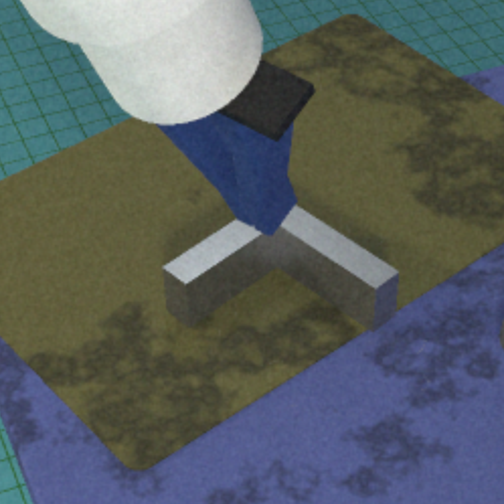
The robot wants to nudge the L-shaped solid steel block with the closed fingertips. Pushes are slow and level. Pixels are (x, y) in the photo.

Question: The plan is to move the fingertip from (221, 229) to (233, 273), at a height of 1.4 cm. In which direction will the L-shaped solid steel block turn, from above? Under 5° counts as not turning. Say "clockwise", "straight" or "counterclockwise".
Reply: counterclockwise
